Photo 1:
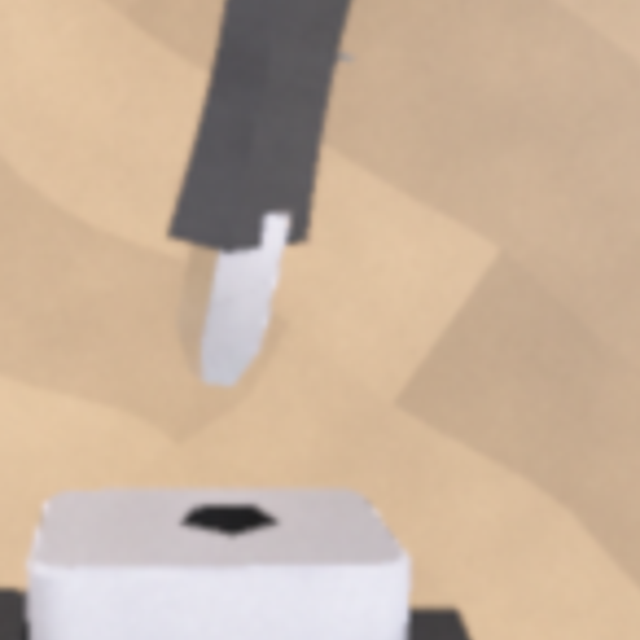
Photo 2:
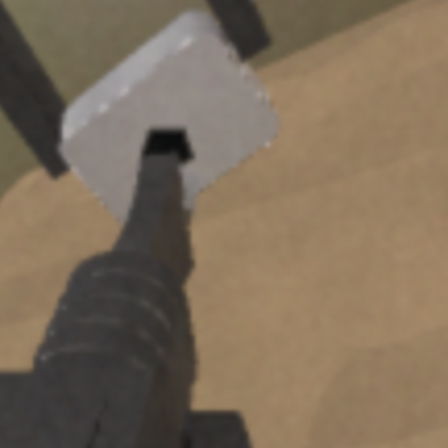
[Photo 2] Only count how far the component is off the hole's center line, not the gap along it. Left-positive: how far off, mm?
-1 mm
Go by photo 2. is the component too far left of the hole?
no
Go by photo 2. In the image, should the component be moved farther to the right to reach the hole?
No
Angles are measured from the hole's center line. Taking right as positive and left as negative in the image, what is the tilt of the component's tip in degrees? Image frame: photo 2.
11°
